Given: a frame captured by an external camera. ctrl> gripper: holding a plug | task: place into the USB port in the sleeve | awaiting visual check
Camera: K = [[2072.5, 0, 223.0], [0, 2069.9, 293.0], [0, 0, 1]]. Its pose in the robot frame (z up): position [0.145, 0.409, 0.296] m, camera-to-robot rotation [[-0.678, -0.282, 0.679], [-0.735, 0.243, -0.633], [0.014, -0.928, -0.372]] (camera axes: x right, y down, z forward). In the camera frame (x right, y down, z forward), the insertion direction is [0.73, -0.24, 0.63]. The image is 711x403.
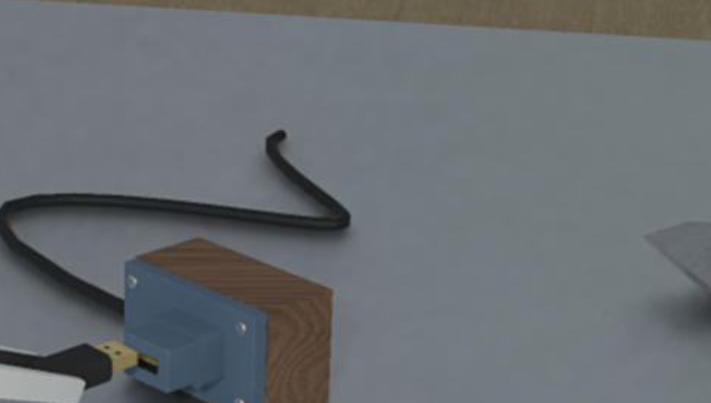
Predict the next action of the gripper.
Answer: Roll the plug 2° counterclockwise, as seen from its tail end. Move the plug 5 mm down in the image and 3 mm away from the camera. Then push it straight in.
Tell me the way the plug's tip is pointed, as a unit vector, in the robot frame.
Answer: [0.03, -1.00, -0.01]
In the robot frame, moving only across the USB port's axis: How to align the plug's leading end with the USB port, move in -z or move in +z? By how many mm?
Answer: -z, 6 mm
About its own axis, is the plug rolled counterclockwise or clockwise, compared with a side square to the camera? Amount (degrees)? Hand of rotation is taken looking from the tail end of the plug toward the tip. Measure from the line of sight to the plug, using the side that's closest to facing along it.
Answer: clockwise, 32°
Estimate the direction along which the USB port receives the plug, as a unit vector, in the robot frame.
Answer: [0.00, -1.00, 0.00]
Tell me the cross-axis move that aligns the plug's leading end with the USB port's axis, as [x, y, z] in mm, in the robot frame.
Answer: [-0.1, 0.0, -6.1]
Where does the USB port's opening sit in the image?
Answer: [145, 362]
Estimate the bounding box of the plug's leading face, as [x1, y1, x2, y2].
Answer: [112, 339, 138, 364]
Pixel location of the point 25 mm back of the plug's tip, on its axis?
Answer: [66, 372]
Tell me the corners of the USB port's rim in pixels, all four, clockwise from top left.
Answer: [132, 349], [158, 361], [157, 375], [132, 363]
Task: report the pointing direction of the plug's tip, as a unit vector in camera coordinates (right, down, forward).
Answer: [0.71, -0.24, 0.66]
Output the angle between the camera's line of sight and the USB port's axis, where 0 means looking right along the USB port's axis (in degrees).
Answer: 53°
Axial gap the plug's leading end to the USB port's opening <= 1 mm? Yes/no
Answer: no
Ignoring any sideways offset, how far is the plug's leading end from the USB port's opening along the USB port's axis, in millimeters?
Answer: 8 mm
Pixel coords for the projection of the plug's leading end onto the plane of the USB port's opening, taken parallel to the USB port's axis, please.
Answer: [145, 345]
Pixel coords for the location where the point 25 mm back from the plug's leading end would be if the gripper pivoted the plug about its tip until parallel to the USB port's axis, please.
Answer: [64, 372]
